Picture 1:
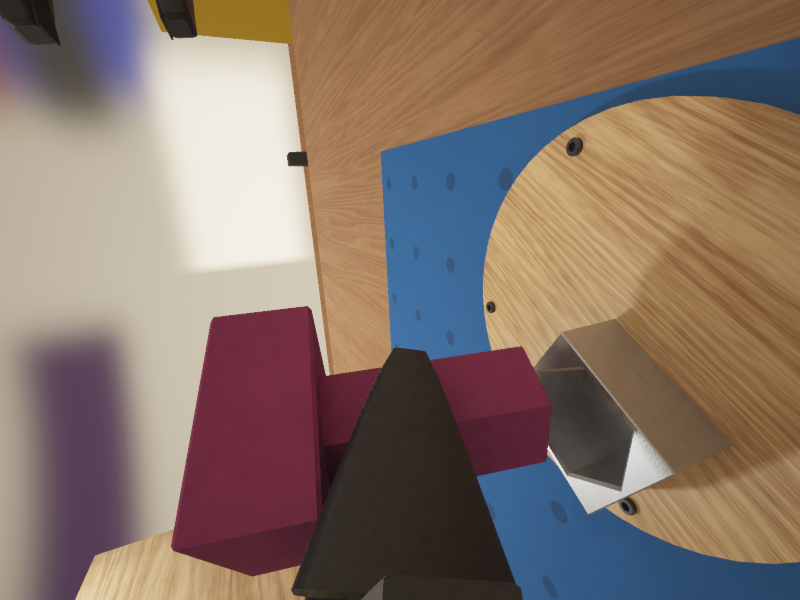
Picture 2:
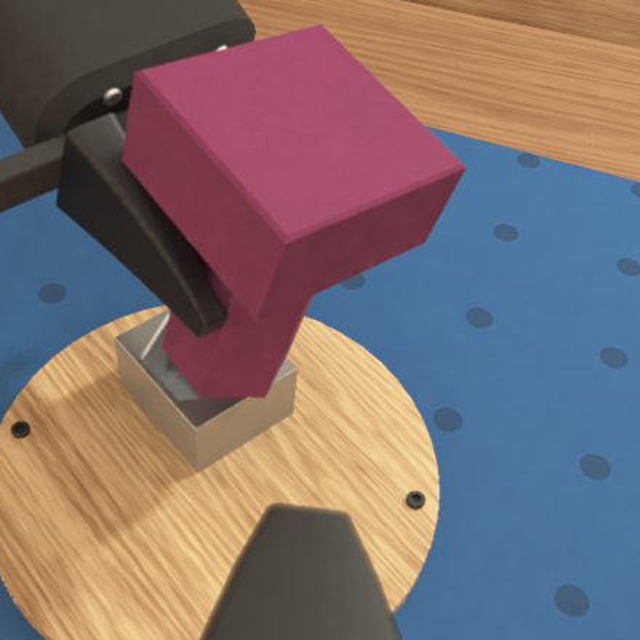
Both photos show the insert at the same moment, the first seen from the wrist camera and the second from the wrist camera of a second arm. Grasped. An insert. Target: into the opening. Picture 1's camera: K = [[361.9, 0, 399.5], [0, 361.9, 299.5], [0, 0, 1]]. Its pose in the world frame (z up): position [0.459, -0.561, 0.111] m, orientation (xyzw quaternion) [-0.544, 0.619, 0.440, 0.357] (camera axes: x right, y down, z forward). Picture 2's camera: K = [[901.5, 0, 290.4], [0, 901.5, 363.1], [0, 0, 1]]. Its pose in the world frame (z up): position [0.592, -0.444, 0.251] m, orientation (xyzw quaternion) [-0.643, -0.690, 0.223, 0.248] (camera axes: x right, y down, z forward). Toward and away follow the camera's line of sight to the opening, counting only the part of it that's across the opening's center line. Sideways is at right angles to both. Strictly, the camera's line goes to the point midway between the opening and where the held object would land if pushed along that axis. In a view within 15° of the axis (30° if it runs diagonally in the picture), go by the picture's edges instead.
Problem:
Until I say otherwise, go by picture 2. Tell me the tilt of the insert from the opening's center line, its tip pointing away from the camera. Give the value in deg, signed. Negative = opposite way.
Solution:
4
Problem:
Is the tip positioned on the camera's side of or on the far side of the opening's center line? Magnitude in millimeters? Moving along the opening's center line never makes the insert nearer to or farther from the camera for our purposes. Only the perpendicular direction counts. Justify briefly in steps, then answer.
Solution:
Picture 2: tip at (226, 350), opening at (205, 352)
Picture 1: tip at (520, 399), opening at (574, 424)
Let g be the gap along the axis, d the offset away from picture 2's camera, and s the offset to the right in picture 2
s ≈ 6.6 mm
In picture 2 it looks 0.3 mm out along the axis: 0.64 g + 0.77 d - 0.01 s = 0.3
In picture 1 it looks -12.7 mm across the axis (down is positive): 0.92 d - 0.4 s = -12.7
Solving: g = 13.7 mm, d = -10.9 mm
Final answer: 10.9 mm to the camera's side
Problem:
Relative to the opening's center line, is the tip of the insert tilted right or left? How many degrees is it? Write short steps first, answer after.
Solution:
Tip at (226, 350)
50 mm back along its center line: (263, 242)
If it were straight, that would be at (225, 231)
The difference has a component of 37.2 px right
At about 3.76 px/mm, that's 37.2 / 3.76 = 9.9 mm
Its tail end leans asin(9.9 / 50) = 11° that way, so its tip points left
Final answer: 11° left
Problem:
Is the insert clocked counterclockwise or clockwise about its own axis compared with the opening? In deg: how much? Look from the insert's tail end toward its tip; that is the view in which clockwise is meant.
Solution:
0°
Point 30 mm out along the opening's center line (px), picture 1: (499, 452)
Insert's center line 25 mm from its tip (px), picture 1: (449, 412)
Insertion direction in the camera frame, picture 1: [0.92, -0.16, 0.36]
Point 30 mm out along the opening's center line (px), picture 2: (203, 289)
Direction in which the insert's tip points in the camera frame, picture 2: [-0.25, 0.57, 0.78]
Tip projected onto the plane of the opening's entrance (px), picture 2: (226, 378)
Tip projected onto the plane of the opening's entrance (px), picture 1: (552, 389)
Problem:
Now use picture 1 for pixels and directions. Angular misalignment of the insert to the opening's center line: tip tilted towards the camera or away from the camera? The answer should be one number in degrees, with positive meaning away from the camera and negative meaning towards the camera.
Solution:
-10
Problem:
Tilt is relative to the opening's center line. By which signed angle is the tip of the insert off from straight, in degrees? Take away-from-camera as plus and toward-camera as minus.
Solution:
-10°
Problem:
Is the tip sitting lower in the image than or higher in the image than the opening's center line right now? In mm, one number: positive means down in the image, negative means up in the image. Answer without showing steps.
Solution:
-12.5
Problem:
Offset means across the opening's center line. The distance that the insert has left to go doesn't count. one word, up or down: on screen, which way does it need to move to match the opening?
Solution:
down
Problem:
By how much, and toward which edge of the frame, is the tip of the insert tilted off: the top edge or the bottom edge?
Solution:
7° toward the bottom edge
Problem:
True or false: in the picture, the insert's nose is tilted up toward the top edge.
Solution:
False
